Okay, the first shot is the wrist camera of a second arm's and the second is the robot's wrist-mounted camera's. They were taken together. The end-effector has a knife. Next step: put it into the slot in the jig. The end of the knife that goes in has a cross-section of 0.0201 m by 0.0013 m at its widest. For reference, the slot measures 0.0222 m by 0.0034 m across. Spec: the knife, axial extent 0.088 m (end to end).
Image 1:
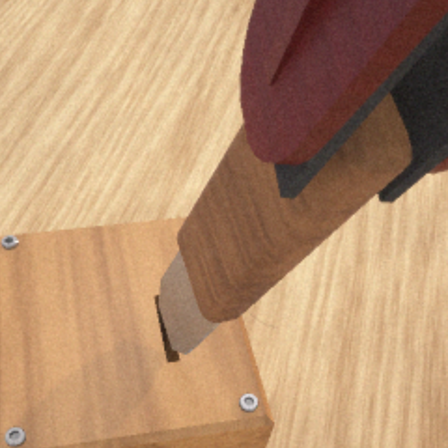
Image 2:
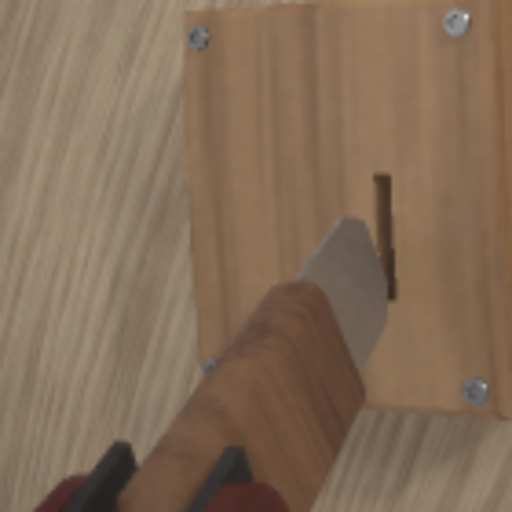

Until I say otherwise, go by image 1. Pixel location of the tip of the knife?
(166, 326)
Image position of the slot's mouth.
(166, 327)
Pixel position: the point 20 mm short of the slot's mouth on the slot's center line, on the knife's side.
(167, 277)
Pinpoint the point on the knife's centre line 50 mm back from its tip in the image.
(240, 235)
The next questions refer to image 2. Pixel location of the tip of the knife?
(374, 252)
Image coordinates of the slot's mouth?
(385, 238)
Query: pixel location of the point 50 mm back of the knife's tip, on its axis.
(282, 403)
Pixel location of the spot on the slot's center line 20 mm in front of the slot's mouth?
(325, 250)
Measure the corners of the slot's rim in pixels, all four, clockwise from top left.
(373, 174), (390, 174), (397, 302), (380, 301)
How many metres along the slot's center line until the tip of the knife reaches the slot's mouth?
0.0032 m
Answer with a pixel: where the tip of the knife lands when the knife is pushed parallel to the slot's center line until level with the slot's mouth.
(383, 250)
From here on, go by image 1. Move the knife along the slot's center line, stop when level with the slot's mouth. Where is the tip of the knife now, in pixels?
(166, 333)
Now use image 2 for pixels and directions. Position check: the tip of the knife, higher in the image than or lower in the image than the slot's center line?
lower
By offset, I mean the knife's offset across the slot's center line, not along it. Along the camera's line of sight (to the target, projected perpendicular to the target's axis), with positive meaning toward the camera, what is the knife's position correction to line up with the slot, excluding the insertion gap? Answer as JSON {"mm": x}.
{"mm": 0.9}
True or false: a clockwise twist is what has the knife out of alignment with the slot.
False
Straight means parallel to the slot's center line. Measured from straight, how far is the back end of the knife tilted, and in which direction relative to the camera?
8°, toward the camera
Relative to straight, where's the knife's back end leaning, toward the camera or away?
It's leaning toward the camera.
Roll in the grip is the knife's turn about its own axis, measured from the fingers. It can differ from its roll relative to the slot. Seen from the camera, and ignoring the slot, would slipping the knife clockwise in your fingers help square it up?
Yes
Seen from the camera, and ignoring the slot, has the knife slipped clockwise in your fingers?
No
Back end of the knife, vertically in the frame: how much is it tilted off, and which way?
20°, down
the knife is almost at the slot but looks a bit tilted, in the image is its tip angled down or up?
its tip is angled up.
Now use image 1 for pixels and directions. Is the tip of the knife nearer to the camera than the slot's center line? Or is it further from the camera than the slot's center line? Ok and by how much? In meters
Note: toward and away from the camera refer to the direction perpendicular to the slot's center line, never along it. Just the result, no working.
nearer, 0.0021 m
